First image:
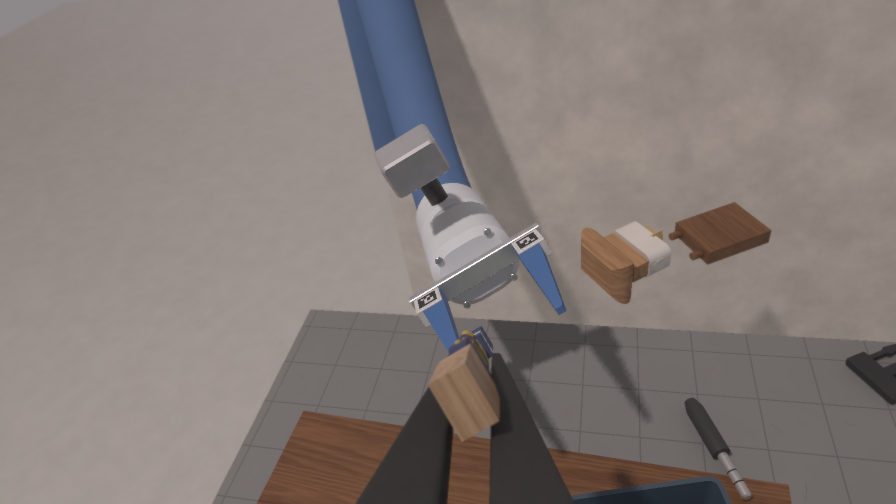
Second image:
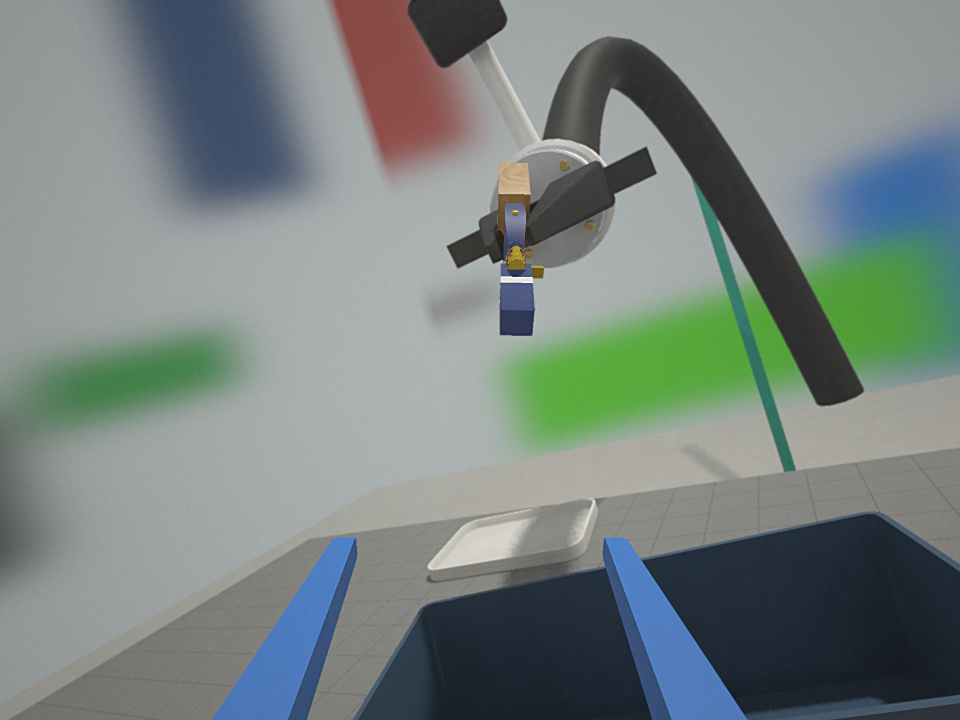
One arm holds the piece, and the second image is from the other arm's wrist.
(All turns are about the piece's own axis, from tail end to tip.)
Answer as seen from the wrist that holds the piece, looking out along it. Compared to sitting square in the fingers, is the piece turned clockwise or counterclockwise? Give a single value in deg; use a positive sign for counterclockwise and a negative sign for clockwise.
30
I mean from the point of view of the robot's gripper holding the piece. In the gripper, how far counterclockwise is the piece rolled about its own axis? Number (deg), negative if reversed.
30
